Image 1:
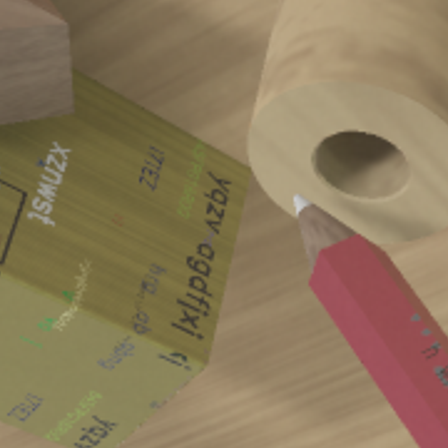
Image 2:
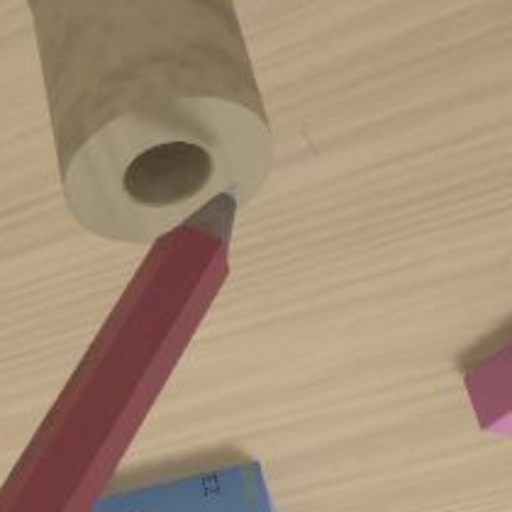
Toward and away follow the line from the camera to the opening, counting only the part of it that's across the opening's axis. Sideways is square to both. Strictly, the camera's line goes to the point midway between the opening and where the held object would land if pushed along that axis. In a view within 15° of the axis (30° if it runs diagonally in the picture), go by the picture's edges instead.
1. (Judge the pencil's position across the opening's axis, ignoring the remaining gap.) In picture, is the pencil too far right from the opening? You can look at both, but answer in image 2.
Yes
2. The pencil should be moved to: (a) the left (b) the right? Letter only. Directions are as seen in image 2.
a
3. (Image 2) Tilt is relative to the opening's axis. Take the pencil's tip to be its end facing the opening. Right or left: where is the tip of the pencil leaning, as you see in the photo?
right
